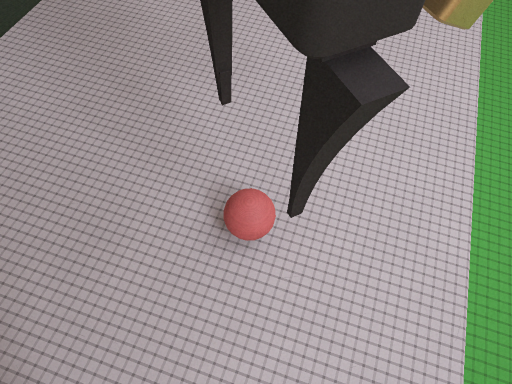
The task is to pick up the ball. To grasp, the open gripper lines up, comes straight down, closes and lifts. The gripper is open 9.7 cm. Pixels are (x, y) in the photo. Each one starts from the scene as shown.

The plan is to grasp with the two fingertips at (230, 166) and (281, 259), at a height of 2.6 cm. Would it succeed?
Yes

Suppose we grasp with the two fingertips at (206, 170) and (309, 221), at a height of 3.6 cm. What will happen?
It slips out of the fingers as they lift.

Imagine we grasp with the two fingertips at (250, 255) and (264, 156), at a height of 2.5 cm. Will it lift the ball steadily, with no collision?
Yes

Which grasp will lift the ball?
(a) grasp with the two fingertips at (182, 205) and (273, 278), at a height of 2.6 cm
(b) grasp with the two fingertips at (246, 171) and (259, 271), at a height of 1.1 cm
(b)

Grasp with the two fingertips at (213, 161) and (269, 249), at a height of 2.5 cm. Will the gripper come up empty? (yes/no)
no

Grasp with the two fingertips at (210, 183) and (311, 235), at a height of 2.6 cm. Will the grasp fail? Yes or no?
No
